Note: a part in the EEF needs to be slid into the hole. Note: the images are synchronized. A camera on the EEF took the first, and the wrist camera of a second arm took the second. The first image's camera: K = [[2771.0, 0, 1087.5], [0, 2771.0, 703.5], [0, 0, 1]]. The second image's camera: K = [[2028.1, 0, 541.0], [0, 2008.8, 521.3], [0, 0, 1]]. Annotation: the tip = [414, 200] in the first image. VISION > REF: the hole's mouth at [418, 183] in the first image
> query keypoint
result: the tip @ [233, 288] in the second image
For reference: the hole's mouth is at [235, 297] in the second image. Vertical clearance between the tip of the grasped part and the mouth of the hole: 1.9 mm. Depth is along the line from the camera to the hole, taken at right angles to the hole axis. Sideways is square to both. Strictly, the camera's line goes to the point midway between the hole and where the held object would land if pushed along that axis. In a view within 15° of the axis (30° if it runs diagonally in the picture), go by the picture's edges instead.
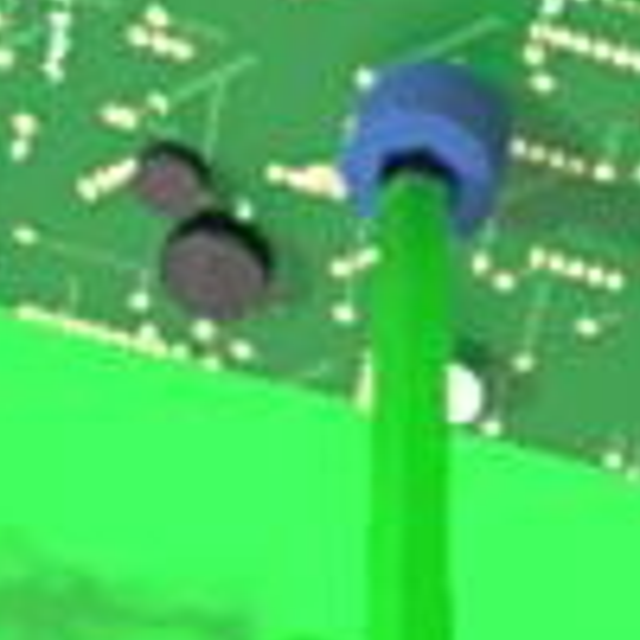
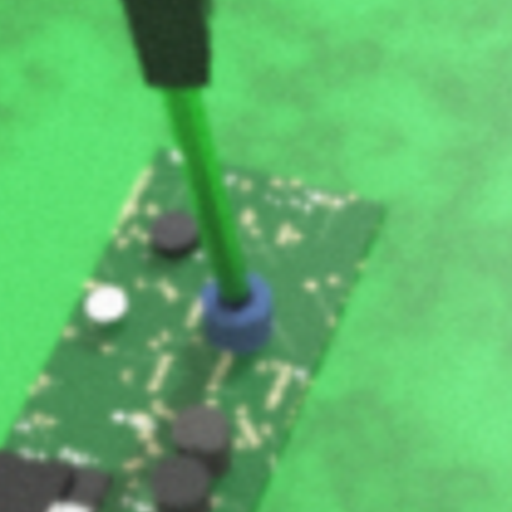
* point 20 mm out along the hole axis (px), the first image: [359, 381]
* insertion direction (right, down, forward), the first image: [-0.02, -0.67, 0.74]
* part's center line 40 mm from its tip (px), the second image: [186, 113]
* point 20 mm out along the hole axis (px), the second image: [218, 197]
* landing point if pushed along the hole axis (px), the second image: [234, 297]
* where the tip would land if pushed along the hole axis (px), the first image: [419, 183]

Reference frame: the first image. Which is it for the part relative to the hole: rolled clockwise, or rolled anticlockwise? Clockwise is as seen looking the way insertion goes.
anticlockwise

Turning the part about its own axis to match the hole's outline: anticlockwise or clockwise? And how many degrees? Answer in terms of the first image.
clockwise, 20 degrees

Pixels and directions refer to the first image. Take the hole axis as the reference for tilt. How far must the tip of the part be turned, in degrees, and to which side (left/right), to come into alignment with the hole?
8 degrees, right

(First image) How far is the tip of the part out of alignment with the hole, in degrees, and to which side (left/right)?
8 degrees, left
